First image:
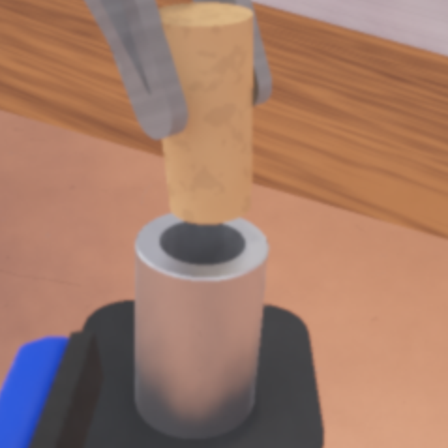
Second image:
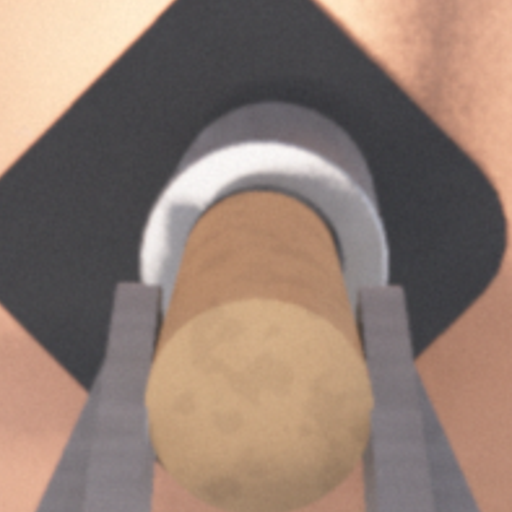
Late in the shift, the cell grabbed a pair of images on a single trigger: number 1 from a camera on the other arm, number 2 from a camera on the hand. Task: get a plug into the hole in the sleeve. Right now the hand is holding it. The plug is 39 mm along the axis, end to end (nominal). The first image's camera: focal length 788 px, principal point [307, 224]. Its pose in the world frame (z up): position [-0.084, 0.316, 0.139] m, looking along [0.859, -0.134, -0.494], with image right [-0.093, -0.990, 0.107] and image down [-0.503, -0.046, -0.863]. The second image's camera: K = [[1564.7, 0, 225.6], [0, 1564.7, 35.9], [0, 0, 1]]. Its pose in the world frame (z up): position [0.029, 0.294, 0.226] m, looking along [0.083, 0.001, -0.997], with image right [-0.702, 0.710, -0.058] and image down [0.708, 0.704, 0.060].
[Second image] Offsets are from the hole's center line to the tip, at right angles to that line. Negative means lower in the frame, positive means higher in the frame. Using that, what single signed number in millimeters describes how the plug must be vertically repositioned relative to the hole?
-1.8 mm
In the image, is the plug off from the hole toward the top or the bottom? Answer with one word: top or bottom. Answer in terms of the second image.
top
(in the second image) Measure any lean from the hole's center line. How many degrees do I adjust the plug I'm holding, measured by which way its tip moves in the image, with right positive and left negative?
2°
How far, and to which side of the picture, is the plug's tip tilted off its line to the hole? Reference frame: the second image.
2° to the left
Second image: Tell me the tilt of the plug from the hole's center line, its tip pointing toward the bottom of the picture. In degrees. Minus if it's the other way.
-6
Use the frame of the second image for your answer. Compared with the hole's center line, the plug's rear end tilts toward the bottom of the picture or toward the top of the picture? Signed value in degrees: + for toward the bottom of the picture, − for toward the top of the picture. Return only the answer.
6
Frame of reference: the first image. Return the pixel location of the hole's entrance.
[202, 241]
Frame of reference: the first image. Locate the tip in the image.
[211, 205]
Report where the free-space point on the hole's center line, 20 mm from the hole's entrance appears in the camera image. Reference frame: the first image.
[207, 155]
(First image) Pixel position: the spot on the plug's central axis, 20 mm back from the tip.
[206, 112]
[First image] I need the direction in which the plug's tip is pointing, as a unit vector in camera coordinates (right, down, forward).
[-0.01, 0.89, 0.46]
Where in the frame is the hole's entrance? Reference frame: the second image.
[263, 264]
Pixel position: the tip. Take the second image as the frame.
[259, 266]
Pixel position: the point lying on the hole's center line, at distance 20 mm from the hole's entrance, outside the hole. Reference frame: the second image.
[256, 305]
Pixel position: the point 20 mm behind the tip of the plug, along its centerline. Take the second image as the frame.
[259, 330]
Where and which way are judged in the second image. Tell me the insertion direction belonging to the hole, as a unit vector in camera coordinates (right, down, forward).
[0.06, -0.06, 1.00]
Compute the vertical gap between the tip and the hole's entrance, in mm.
9.5 mm
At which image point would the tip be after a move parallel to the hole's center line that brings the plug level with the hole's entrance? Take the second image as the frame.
[262, 249]
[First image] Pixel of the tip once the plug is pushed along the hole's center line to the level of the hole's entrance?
[208, 245]
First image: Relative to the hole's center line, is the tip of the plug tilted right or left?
right
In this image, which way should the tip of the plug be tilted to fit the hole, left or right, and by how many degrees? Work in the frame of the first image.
Left, 5 degrees
